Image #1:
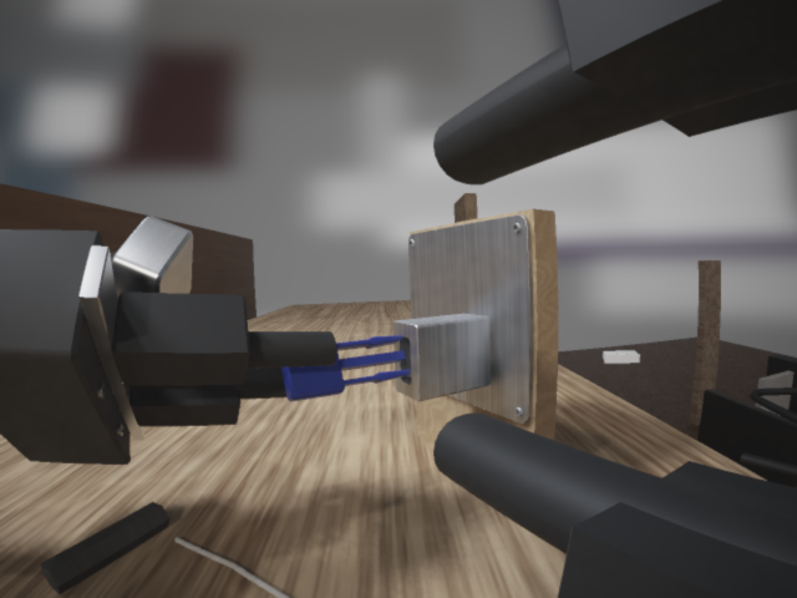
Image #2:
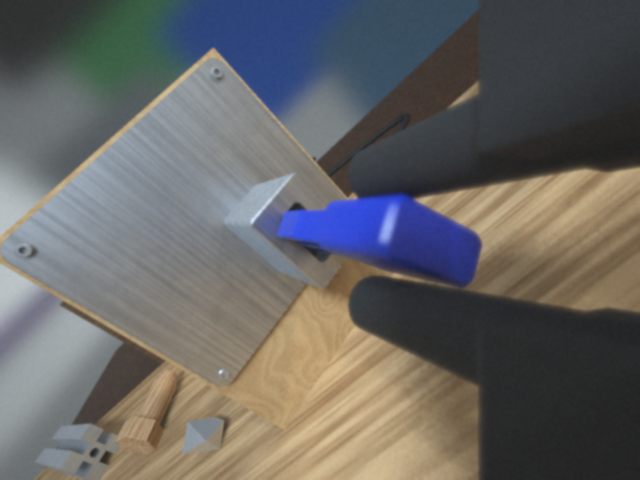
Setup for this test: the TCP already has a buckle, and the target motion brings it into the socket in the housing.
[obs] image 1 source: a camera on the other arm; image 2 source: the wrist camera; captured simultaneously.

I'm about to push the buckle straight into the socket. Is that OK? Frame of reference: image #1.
No. Roll the buckle 23 deg clockwise, as seen from its tail end. Shift the buckle 2 mm down in the image and 1 mm toward the camera. Then push it straight in.

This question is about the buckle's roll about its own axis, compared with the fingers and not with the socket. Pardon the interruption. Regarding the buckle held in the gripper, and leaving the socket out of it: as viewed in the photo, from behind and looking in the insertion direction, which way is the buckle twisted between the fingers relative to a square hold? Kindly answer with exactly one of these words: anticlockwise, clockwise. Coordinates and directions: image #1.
clockwise

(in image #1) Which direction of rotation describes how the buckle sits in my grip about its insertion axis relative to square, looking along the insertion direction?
Clockwise

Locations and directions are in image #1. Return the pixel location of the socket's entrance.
[405, 360]

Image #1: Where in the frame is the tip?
[401, 356]

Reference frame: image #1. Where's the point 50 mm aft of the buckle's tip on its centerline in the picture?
[289, 371]

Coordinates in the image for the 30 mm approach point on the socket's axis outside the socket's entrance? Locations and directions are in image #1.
[340, 370]

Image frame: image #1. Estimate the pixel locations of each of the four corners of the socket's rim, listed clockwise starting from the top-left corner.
[399, 335], [409, 338], [411, 385], [401, 381]

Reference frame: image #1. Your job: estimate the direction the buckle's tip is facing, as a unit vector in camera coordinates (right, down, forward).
[0.88, -0.07, 0.47]

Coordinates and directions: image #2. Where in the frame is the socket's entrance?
[310, 233]

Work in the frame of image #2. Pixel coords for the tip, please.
[305, 232]

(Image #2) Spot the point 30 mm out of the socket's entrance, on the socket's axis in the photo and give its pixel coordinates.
[367, 238]

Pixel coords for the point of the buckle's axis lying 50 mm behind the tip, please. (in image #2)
[430, 244]

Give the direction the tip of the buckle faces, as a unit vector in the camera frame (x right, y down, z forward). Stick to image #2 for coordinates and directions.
[-0.47, -0.06, 0.88]

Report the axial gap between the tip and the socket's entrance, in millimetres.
1 mm

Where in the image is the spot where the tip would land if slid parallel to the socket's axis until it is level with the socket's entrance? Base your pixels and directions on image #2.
[303, 232]

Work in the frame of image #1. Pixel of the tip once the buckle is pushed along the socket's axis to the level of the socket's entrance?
[403, 356]

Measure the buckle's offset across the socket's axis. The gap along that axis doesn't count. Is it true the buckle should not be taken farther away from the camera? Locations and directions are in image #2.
No
